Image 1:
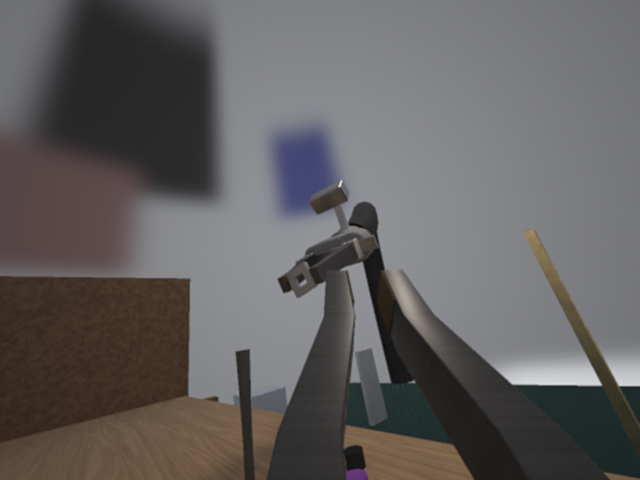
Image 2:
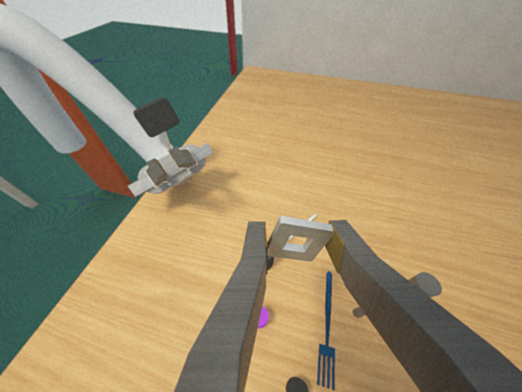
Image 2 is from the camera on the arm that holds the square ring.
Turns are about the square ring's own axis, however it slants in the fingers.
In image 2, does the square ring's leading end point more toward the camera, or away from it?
away
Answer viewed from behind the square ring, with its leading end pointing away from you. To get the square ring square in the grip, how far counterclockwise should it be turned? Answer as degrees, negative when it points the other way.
15
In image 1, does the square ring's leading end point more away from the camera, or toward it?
toward
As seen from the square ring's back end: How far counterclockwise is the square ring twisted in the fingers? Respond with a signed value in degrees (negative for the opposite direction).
-15
